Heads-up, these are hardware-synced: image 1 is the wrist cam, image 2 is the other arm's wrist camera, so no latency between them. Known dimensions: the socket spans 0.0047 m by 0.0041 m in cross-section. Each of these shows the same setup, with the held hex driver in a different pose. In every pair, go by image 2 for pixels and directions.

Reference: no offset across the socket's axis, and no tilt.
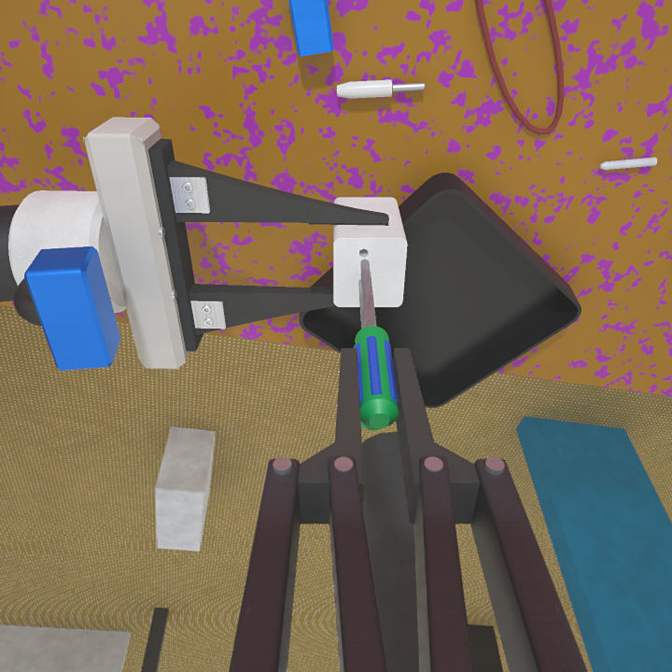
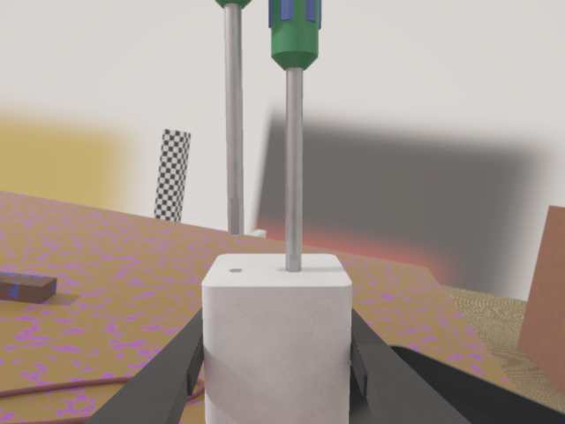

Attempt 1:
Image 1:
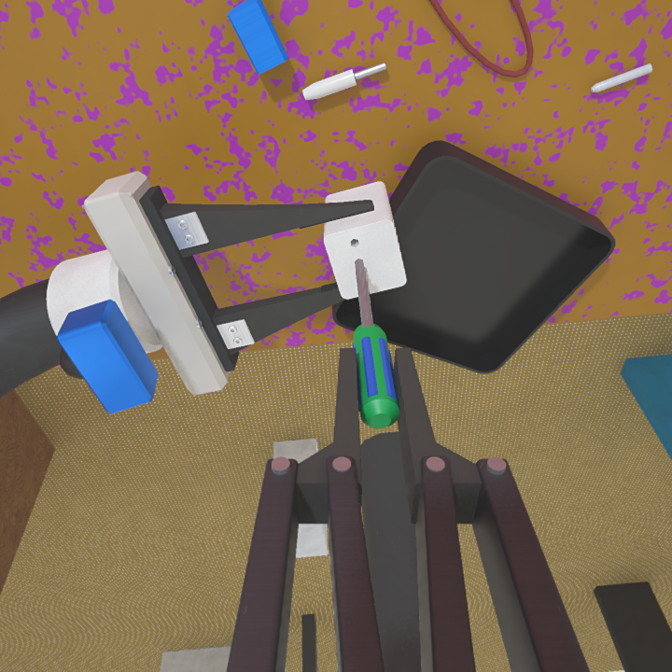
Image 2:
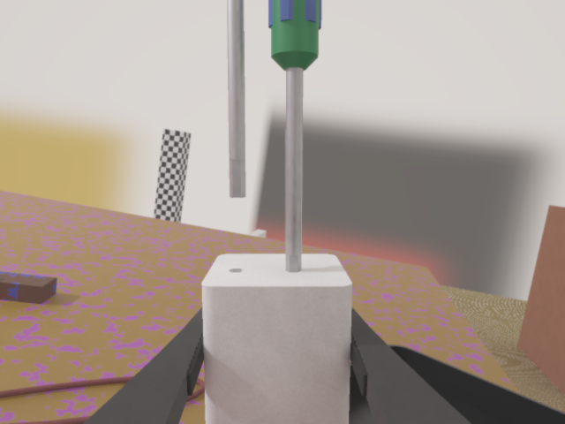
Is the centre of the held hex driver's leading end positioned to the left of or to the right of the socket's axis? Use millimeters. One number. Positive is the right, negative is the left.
+0.6
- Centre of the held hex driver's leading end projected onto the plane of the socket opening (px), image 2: [238, 269]

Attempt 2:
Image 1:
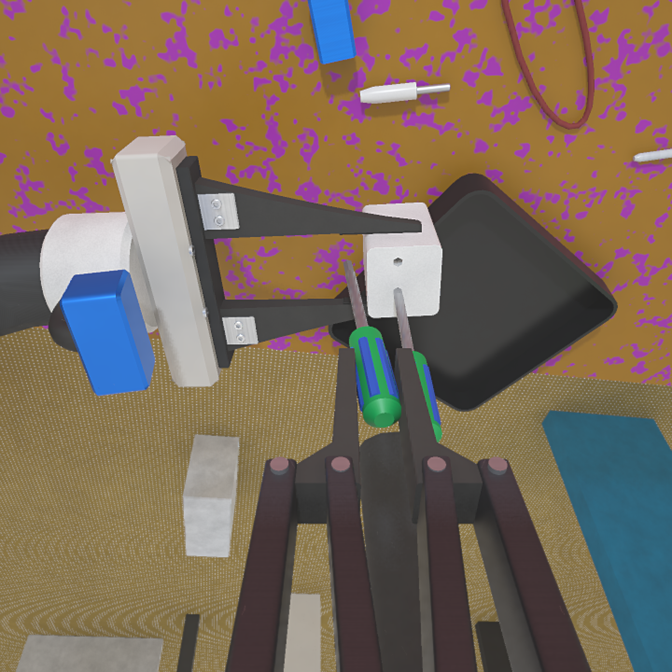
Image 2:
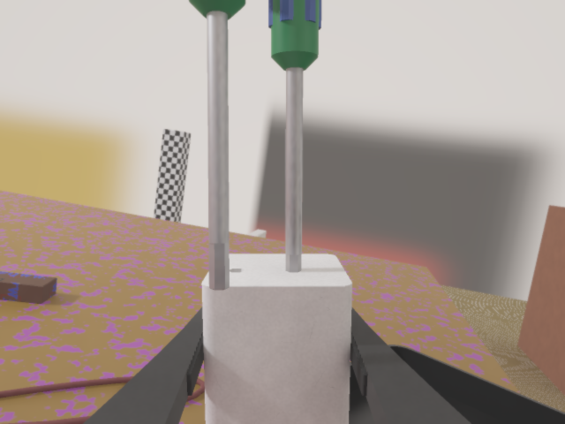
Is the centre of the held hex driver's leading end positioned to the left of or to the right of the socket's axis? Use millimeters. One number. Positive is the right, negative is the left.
-4.2
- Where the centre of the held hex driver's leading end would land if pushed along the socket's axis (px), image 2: [219, 298]

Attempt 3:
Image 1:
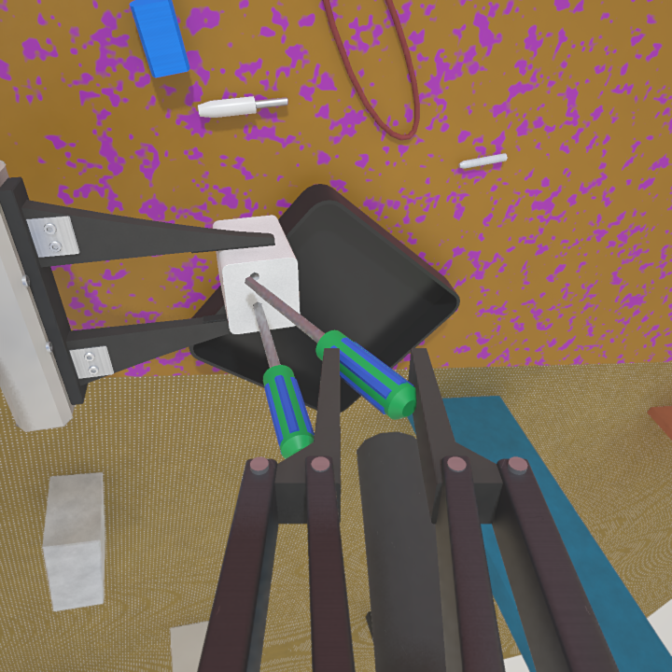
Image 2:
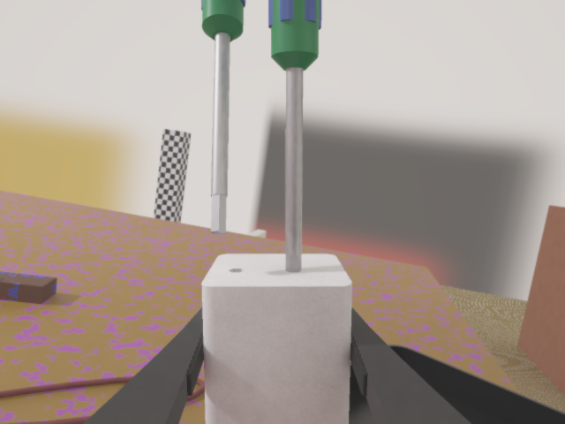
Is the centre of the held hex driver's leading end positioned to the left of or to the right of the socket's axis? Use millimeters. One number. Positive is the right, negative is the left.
-4.6
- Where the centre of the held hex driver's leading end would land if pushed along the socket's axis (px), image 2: [219, 274]

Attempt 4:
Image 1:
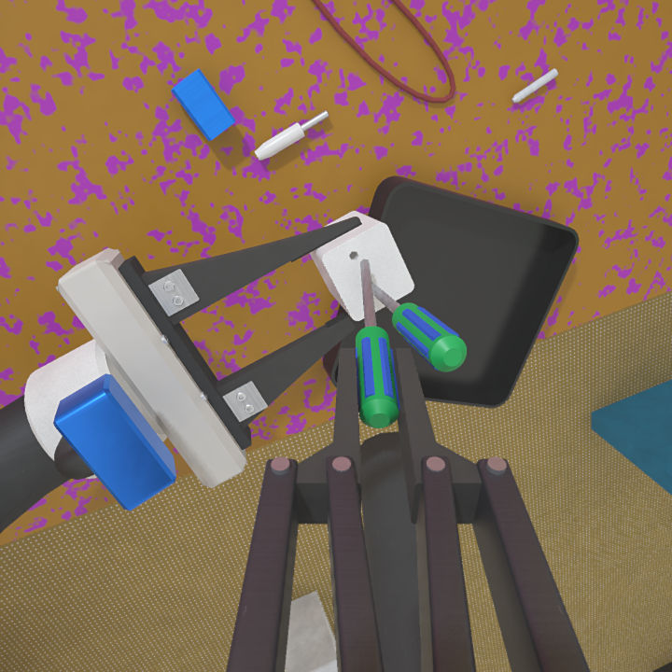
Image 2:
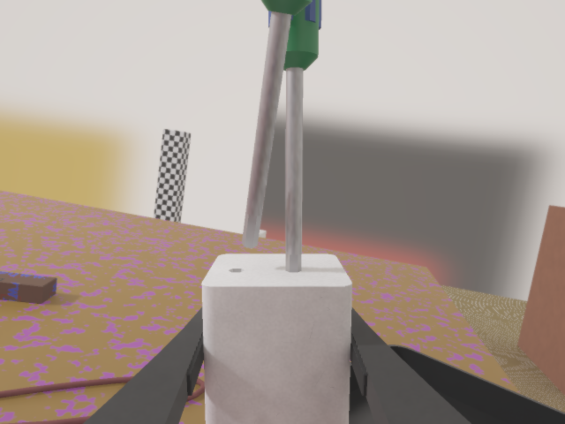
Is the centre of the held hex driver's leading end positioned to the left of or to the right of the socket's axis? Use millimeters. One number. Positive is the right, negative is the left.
+3.6
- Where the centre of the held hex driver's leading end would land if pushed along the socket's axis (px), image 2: [249, 268]

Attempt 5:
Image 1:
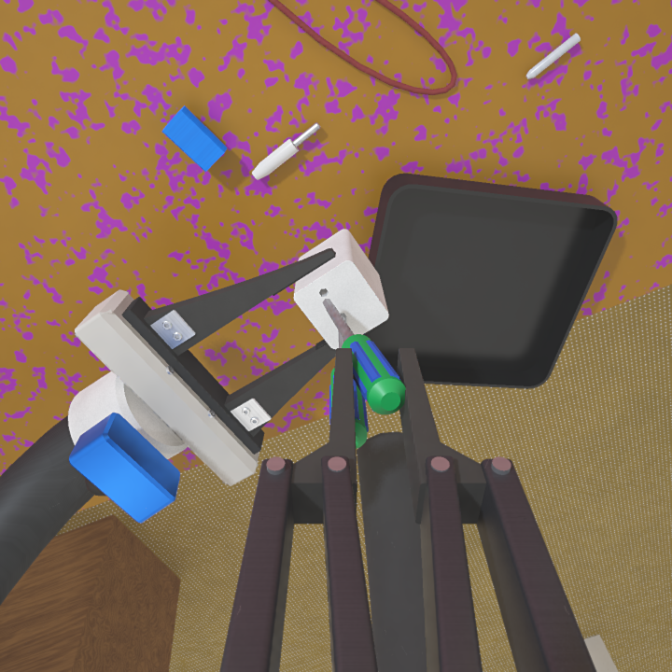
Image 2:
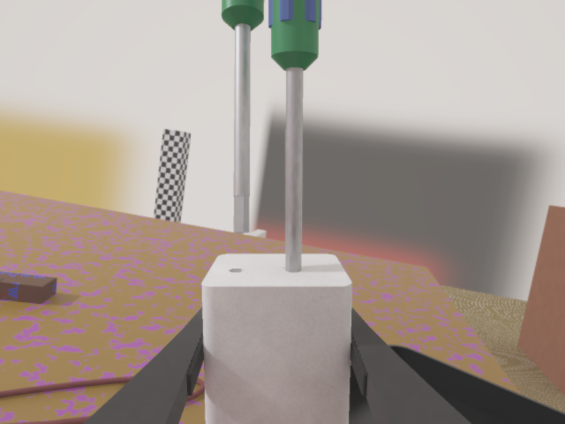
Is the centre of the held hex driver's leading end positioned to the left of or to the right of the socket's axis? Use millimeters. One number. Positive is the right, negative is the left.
+1.4
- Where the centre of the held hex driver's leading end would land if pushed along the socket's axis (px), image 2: [241, 269]
